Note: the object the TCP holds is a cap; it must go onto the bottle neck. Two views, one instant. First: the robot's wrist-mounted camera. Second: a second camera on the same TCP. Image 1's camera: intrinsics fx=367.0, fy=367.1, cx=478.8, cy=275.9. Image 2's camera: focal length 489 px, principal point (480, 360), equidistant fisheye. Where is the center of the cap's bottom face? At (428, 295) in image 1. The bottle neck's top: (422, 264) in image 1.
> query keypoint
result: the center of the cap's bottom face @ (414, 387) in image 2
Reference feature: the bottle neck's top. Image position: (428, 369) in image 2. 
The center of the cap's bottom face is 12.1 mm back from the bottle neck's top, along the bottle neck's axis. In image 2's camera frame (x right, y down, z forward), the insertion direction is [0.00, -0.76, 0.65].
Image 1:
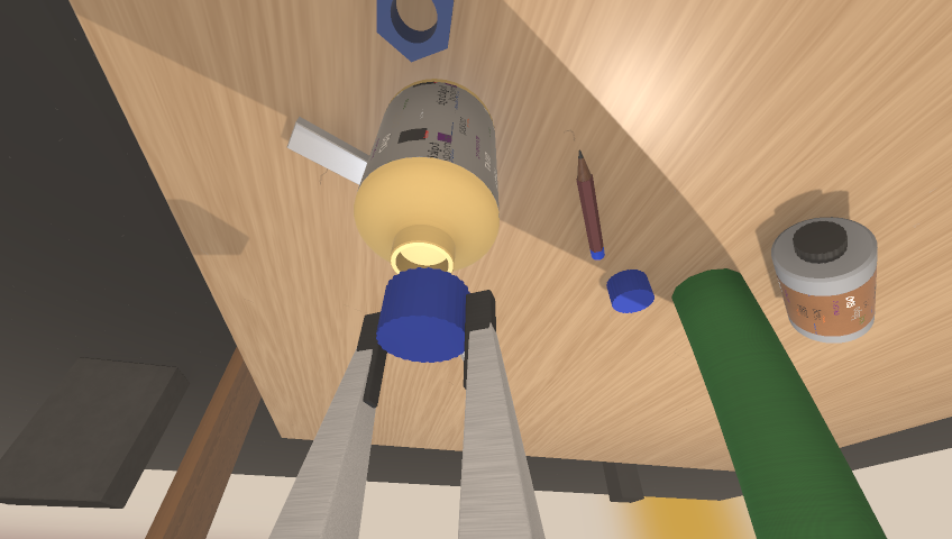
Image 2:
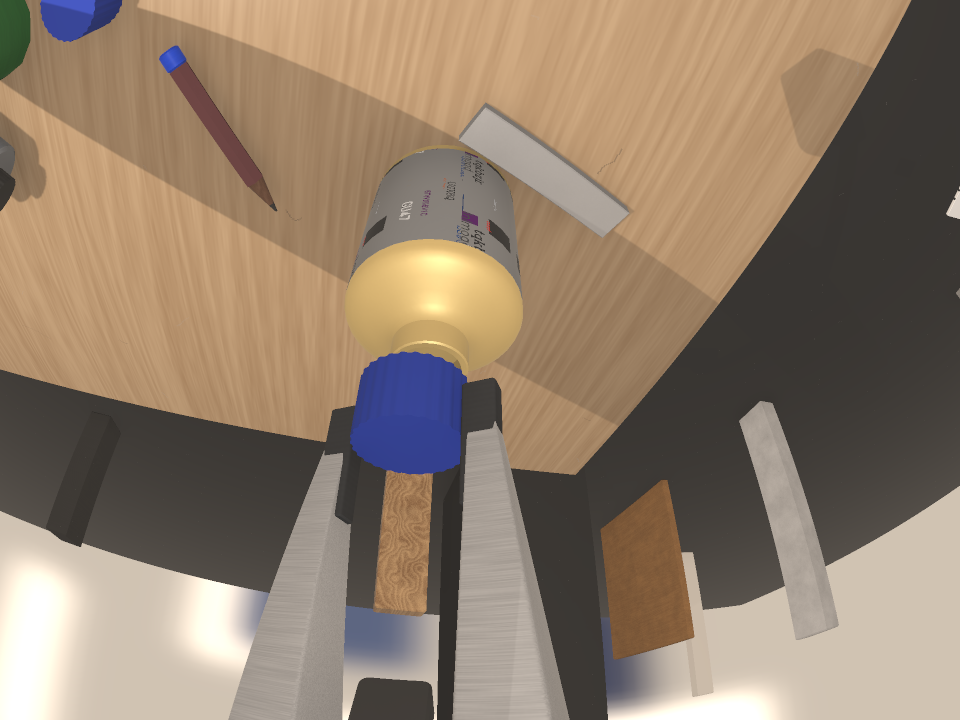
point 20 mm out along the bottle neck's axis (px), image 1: (417, 302)
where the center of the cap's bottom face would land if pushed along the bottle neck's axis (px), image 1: (430, 272)
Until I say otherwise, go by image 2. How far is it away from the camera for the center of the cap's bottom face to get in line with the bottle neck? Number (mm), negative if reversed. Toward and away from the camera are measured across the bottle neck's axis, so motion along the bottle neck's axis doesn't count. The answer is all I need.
5.0
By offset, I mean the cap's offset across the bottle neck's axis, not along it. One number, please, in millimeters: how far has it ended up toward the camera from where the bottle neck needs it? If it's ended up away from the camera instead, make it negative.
+5.0 mm
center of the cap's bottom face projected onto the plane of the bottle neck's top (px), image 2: (417, 358)
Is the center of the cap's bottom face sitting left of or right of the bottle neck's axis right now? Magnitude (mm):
left, 3.9 mm
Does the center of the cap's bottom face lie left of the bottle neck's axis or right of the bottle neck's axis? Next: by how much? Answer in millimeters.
left, 3.9 mm
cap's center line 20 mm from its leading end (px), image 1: (423, 337)
